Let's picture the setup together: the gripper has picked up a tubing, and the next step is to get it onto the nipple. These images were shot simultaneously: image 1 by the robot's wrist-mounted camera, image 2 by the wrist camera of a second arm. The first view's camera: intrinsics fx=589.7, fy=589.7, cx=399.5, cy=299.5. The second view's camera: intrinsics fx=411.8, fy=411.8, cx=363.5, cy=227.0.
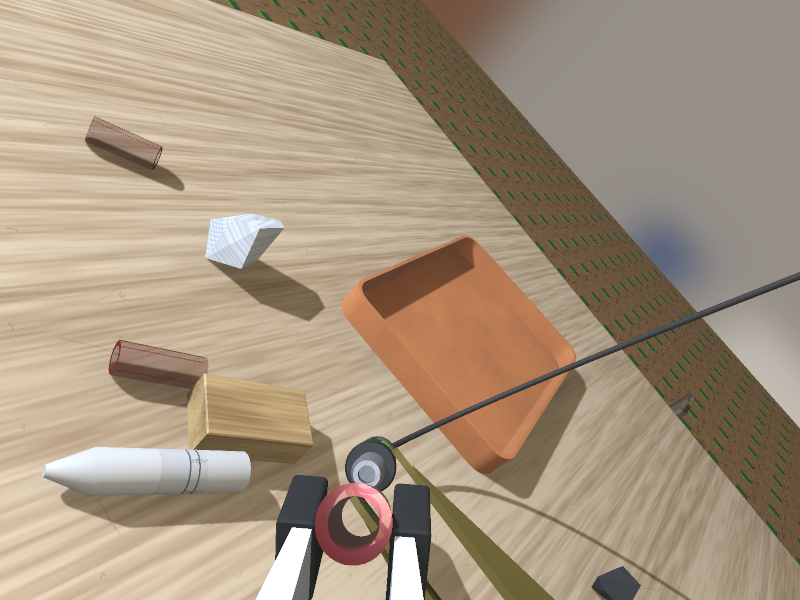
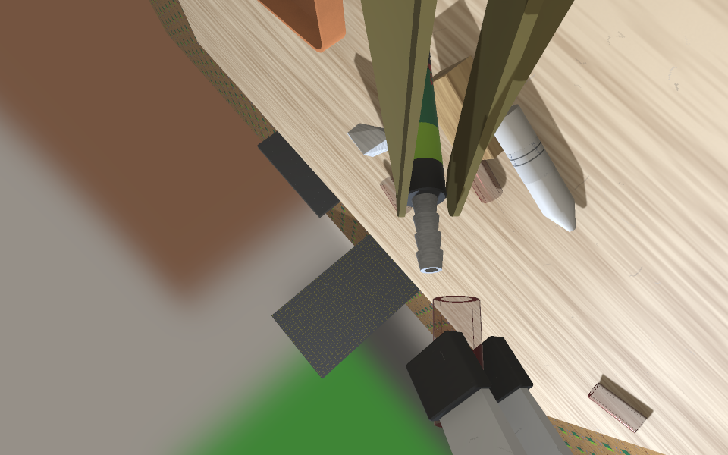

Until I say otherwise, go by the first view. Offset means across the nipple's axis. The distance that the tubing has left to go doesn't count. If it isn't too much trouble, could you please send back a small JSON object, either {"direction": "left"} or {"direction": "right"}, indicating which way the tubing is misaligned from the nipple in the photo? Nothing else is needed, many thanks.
{"direction": "left"}
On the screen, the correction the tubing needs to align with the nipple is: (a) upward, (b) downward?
(a) upward
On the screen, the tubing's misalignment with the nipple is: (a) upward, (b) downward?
(b) downward
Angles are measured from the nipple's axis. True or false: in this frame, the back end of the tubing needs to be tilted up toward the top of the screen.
False
